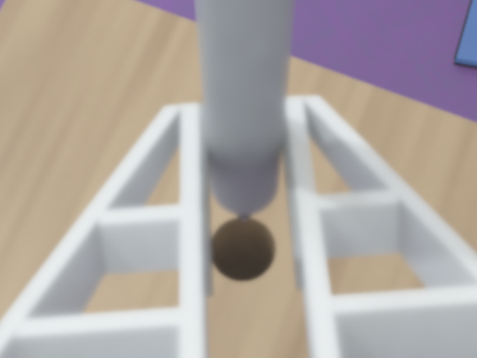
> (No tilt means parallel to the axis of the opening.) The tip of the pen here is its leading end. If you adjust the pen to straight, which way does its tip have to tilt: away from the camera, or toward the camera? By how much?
Toward the camera, 3 degrees
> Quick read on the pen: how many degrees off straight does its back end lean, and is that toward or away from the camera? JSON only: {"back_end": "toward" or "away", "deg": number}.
{"back_end": "toward", "deg": 3}
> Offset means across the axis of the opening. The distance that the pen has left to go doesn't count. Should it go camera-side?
No.
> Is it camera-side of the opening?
Yes.
